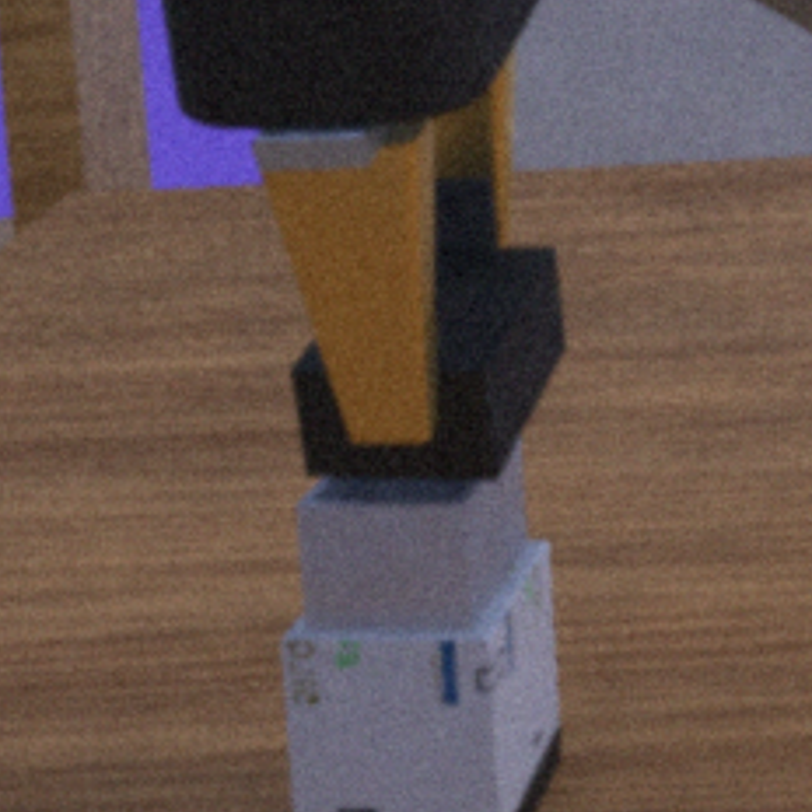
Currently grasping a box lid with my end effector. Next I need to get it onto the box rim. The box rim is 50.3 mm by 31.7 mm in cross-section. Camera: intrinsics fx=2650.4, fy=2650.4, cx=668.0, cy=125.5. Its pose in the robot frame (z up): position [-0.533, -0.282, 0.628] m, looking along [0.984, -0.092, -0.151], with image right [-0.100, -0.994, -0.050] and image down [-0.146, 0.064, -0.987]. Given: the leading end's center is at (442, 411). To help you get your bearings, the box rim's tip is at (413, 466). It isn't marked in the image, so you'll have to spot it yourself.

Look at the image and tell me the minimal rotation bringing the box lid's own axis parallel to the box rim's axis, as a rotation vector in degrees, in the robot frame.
[3, 12, 0]

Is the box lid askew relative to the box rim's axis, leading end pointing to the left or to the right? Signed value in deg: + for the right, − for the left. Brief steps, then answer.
Leading end at (442, 411)
10 mm back along its center line: (436, 363)
If it were straight, that would be at (438, 360)
The difference has a component of 3.1 px to the left
At about 5.3 px/mm, that's 3.1 / 5.3 = 0.6 mm
Its rear end leans asin(0.6 / 10) = 3° that way, so its leading end points to the right
Answer: 3

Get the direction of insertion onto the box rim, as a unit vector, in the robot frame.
[0.00, 0.00, -1.00]

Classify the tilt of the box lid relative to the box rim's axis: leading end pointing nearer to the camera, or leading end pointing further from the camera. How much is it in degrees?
further, 12°

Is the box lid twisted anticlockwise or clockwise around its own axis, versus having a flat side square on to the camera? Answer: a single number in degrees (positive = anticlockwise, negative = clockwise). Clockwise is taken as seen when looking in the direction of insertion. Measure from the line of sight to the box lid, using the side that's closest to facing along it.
-19

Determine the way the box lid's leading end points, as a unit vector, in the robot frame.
[0.20, -0.06, -0.98]

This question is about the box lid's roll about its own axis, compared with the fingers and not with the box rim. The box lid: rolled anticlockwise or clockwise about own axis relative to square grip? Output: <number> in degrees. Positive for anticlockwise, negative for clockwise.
-3
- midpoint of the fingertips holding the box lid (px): (435, 352)
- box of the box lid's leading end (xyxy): [306, 347, 566, 482]
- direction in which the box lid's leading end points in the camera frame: [0.09, 0.93, 0.35]
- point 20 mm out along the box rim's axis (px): (406, 364)
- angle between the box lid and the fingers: 0°
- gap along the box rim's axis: 10.9 mm
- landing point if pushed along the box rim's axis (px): (445, 466)
